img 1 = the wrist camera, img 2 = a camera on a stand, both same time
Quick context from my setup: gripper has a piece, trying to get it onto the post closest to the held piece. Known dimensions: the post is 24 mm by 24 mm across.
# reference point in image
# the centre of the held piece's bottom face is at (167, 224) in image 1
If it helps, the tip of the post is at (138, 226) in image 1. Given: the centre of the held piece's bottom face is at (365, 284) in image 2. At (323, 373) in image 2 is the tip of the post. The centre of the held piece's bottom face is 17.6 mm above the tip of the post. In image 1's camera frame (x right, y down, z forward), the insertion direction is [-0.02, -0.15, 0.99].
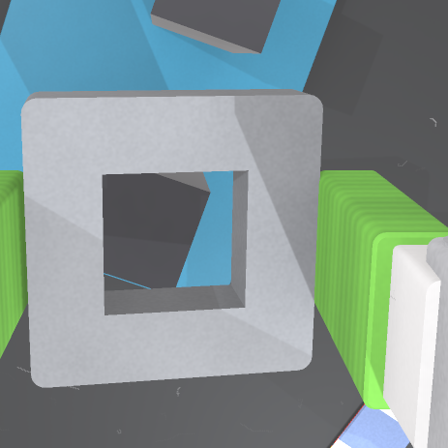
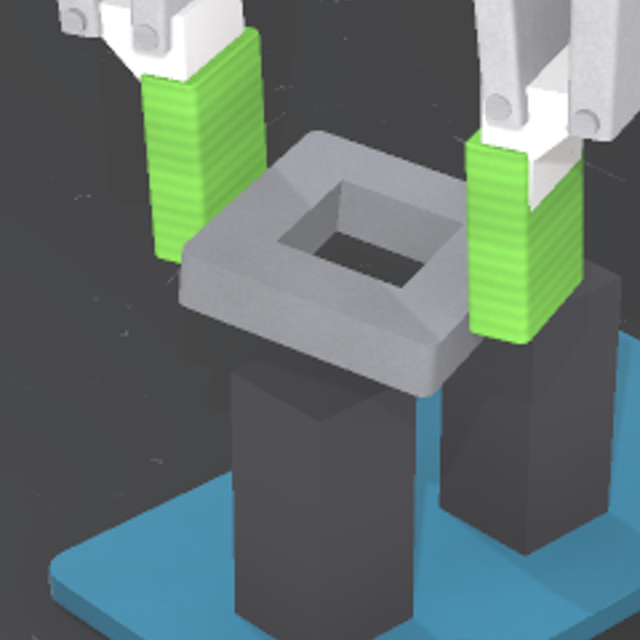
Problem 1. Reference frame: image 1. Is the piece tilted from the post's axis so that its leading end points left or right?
Left
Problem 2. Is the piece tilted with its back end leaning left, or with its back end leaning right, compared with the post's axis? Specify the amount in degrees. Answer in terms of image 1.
Right, 7 deg
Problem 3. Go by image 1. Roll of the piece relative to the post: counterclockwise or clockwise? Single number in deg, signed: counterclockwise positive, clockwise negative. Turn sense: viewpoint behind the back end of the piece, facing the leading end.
19
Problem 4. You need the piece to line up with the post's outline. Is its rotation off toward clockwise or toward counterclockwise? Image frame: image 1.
It's off toward counterclockwise.
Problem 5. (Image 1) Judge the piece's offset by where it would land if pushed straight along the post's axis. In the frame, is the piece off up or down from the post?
up
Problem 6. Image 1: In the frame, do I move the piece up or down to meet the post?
down
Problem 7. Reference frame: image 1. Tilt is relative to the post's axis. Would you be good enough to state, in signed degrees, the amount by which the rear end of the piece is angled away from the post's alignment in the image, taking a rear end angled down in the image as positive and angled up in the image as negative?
+2°
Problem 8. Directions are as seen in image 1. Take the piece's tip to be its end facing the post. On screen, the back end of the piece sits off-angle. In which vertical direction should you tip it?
Up
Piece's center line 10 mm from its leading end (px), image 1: (175, 241)
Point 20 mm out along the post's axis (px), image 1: (135, 253)
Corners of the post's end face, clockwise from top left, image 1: (102, 155), (210, 192), (172, 295), (66, 260)
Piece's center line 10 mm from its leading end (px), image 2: (370, 238)
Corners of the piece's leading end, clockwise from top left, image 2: (173, 303), (308, 178), (550, 266), (427, 401)
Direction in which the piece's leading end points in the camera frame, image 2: [-0.07, 0.80, 0.59]
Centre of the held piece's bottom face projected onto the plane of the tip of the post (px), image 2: (364, 369)
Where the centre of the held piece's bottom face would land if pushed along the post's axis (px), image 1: (166, 204)
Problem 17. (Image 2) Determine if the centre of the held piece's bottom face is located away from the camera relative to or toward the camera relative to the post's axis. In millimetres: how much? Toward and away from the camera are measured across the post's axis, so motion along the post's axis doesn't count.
Away, 1.5 mm
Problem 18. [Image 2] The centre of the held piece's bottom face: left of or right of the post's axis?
Right
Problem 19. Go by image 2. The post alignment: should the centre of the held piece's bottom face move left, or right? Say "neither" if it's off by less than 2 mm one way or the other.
Left
